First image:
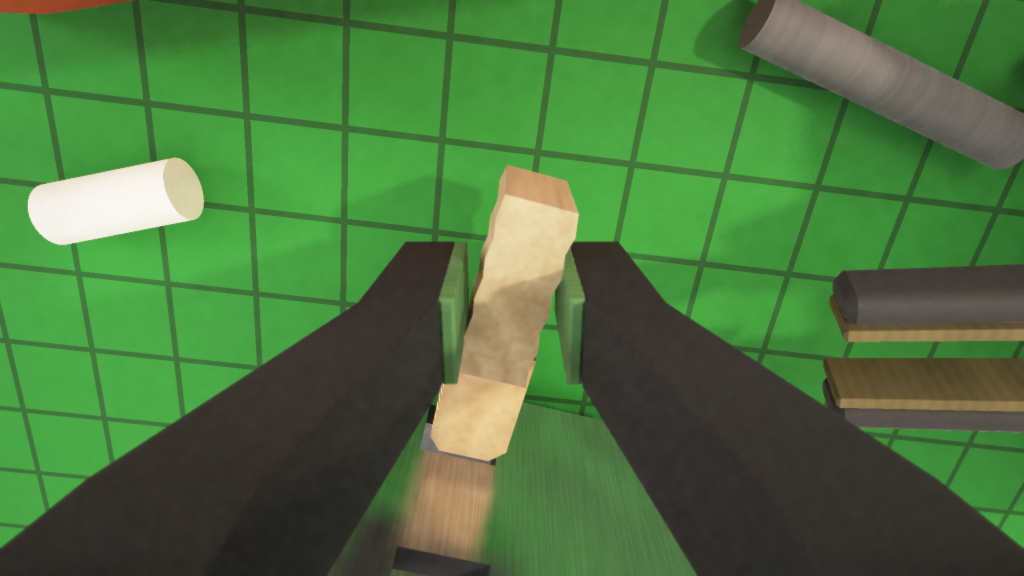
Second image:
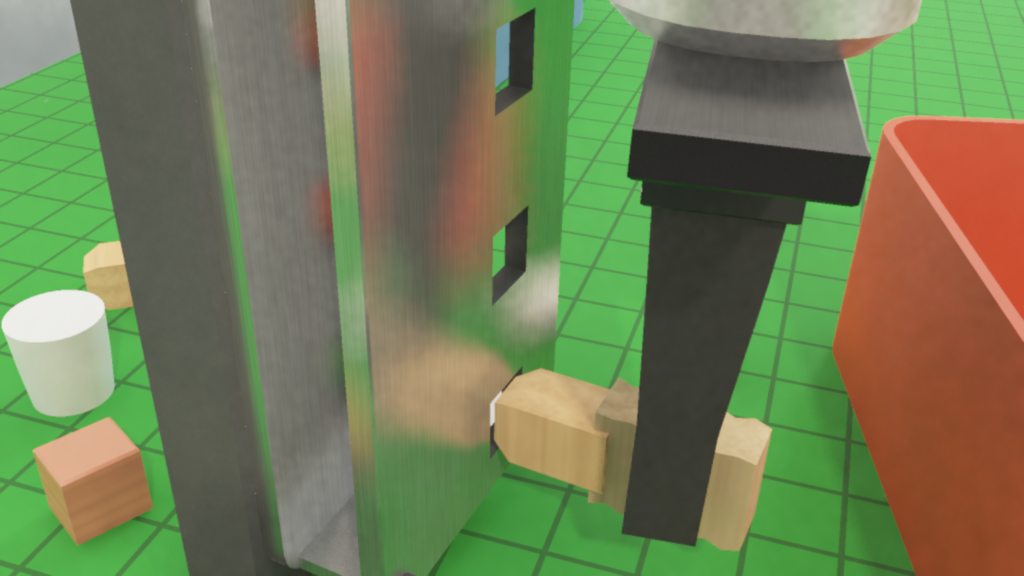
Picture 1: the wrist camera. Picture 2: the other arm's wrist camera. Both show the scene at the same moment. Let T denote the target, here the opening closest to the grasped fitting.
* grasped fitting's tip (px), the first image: (465,439)
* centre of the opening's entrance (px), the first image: (461,433)
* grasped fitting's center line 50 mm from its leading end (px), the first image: (533,207)
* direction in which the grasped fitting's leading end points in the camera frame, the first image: [-0.26, 0.89, 0.38]
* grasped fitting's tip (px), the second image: (505,408)
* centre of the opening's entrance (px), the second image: (506,412)
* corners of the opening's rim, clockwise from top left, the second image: (522,365), (520,420), (489,460), (490,403)
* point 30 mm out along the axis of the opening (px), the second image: (639,456)
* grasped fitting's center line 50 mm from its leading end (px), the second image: (736,484)
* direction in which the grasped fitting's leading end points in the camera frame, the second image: [-0.90, -0.25, 0.37]
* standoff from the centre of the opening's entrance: 0 mm
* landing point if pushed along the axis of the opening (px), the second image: (504,407)
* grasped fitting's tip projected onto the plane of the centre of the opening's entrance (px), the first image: (465,440)

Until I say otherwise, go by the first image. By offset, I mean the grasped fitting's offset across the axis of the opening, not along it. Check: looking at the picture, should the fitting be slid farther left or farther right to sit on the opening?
Farther left

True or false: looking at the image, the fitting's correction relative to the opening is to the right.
False

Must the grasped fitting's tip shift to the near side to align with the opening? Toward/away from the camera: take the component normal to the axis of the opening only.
no

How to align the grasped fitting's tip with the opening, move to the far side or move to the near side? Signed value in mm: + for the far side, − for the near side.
2

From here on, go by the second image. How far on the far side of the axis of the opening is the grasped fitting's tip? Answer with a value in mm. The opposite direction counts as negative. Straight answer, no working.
-2

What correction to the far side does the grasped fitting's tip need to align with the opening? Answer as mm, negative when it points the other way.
2
